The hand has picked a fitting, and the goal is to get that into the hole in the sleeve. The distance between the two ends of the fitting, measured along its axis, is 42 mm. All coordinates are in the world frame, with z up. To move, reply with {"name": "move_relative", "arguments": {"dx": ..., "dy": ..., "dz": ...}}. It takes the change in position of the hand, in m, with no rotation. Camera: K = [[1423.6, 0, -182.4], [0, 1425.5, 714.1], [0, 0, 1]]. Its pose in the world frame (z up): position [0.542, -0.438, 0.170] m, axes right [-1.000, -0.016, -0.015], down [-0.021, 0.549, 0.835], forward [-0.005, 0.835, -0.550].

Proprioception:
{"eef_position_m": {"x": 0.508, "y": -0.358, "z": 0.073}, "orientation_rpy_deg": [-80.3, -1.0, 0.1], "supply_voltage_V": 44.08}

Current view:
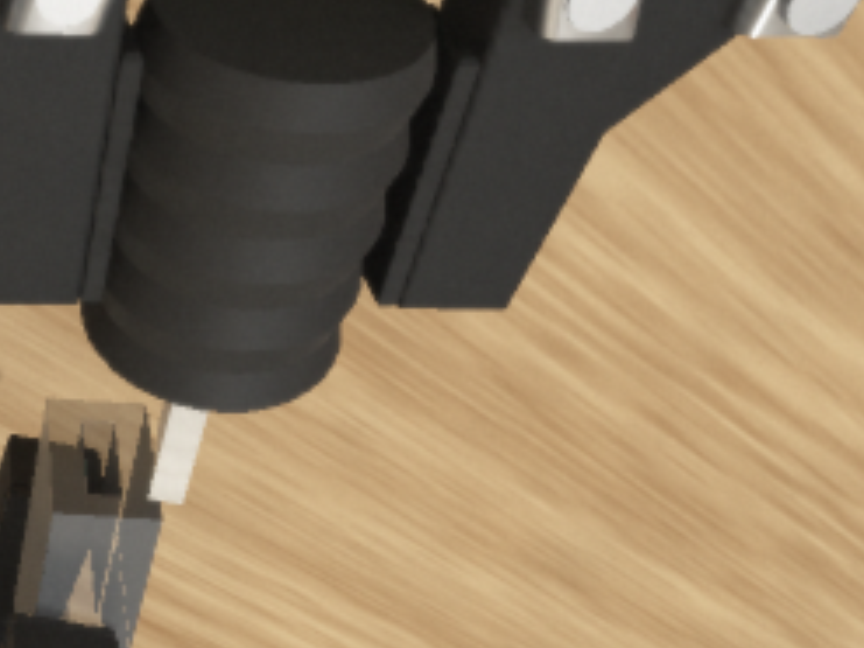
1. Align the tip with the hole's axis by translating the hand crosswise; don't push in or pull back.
{"name": "move_relative", "arguments": {"dx": 0.005, "dy": 0.001, "dz": -0.006}}

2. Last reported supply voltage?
44.08 V

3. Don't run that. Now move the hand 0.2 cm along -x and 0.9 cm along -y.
{"name": "move_relative", "arguments": {"dx": -0.002, "dy": -0.009, "dz": 0.000}}
